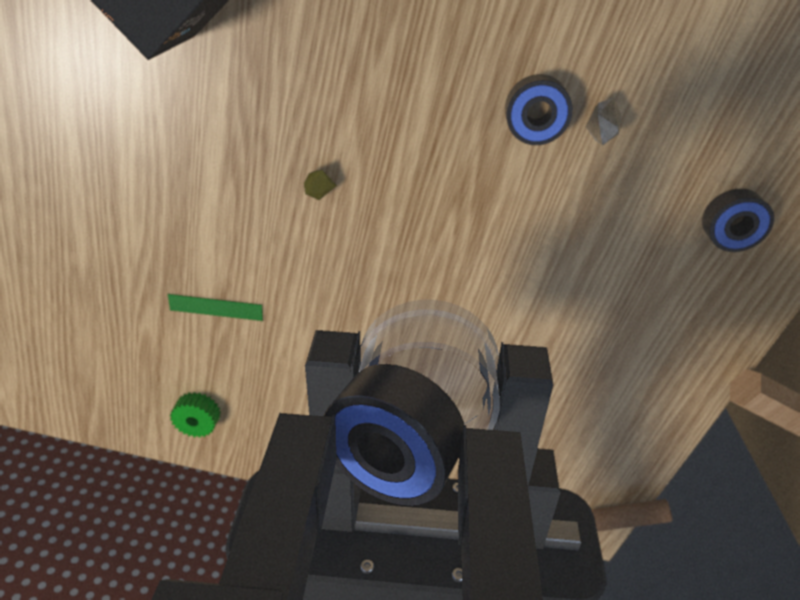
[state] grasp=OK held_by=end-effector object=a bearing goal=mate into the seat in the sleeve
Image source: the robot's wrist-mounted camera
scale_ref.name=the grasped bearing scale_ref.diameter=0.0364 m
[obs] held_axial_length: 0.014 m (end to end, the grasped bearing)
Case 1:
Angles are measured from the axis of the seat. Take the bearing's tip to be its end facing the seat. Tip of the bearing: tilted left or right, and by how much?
Right by 21.2°
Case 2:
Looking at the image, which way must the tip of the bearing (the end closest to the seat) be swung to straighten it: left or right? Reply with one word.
left
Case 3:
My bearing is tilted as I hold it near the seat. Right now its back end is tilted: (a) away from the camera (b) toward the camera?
a
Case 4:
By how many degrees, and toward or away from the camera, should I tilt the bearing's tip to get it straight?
6.8 degrees, away from the camera.
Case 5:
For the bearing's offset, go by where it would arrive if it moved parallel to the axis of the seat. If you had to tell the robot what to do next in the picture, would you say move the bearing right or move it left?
I'd say move it right.
